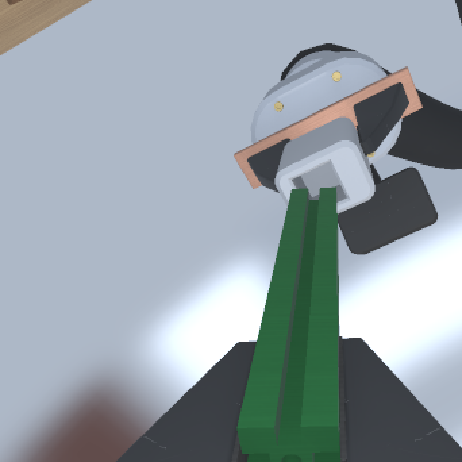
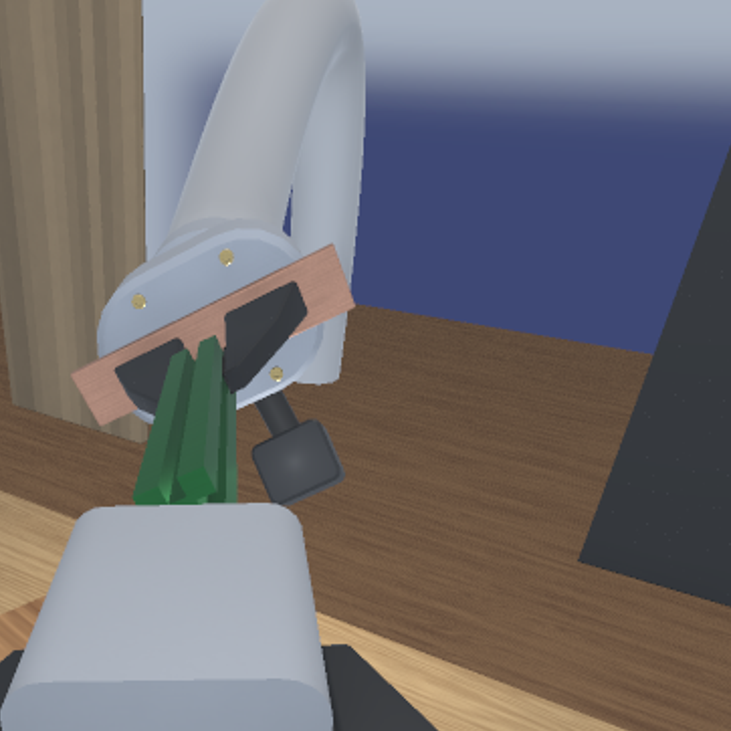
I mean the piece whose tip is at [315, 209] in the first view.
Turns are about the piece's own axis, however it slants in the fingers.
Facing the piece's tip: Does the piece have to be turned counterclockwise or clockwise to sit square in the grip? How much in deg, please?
0°
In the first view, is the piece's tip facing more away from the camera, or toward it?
away
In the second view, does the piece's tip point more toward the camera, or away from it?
toward
